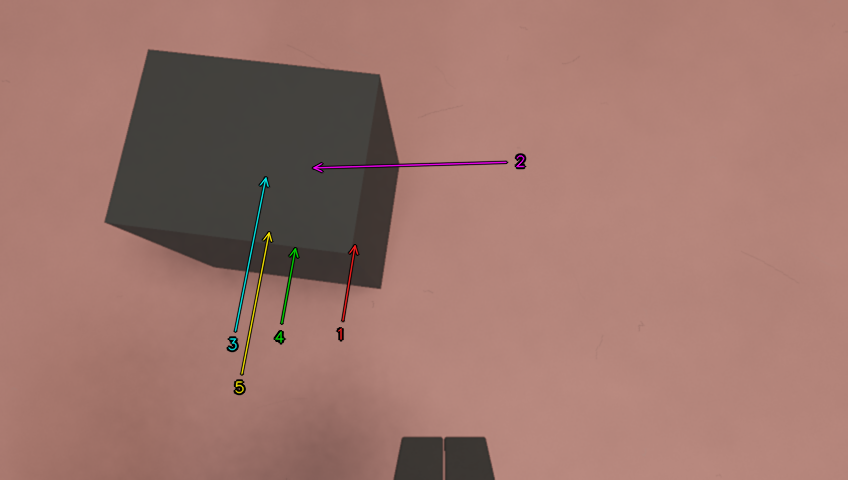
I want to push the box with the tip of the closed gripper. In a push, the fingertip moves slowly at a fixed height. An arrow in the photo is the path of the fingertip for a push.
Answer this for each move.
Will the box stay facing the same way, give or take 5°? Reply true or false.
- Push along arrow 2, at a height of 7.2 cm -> true
